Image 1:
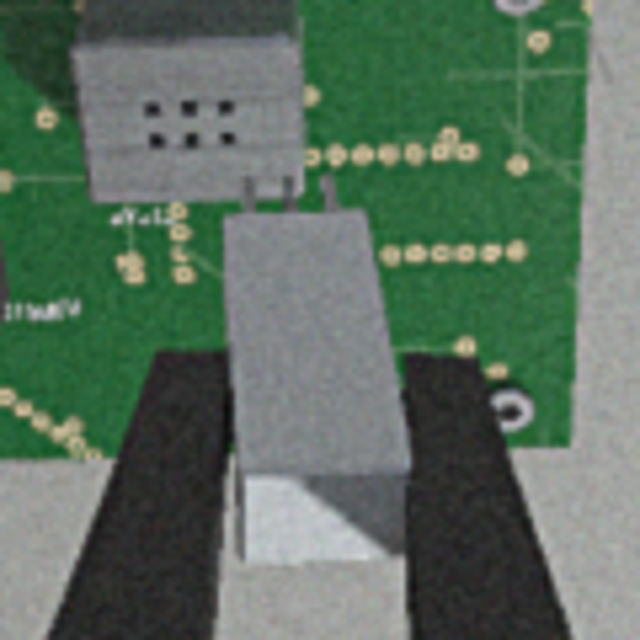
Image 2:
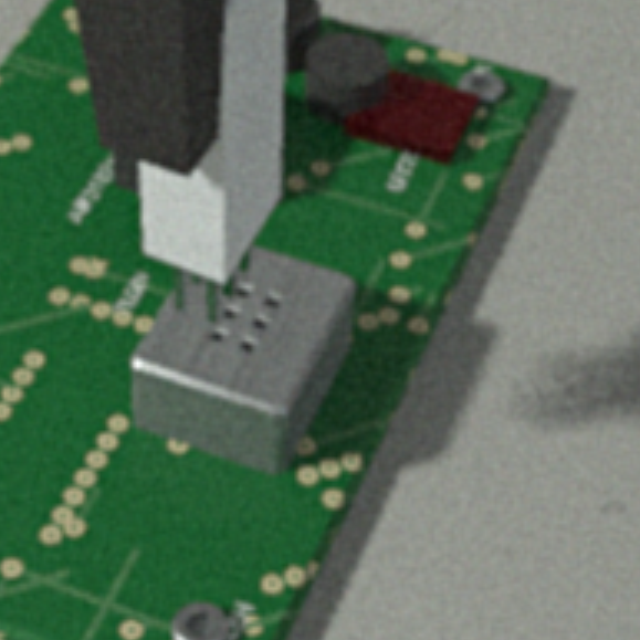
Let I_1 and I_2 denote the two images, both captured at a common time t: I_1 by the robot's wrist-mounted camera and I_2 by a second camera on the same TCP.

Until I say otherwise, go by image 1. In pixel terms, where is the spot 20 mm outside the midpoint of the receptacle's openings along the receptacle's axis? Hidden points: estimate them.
(166, 287)
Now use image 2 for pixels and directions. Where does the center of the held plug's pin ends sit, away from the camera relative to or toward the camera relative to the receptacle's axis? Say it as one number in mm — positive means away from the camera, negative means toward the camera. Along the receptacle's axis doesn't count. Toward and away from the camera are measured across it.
-6.7
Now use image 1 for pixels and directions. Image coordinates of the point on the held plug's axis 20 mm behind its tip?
(308, 380)
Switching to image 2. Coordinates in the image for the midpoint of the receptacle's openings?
(245, 317)
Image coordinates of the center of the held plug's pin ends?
(214, 287)
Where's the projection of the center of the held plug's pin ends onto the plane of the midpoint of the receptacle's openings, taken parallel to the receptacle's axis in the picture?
(213, 382)
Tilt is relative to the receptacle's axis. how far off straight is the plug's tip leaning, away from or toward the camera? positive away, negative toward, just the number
+5°
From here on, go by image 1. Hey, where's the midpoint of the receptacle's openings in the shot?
(189, 125)
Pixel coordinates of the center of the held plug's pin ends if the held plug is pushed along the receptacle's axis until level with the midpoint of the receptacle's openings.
(291, 117)
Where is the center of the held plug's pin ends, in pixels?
(287, 197)
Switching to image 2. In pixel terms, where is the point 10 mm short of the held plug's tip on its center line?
(212, 196)
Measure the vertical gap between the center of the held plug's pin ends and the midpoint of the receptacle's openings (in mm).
10.6
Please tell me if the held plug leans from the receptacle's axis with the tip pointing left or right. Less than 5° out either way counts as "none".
none
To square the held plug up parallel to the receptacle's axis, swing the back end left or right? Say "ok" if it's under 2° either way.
ok
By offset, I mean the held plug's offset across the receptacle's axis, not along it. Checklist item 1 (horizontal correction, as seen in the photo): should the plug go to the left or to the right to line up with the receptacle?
Right
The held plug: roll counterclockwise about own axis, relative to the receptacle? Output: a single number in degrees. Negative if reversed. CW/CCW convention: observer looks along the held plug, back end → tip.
-3
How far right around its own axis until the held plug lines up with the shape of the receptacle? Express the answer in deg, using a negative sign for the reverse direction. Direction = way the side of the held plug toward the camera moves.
+3
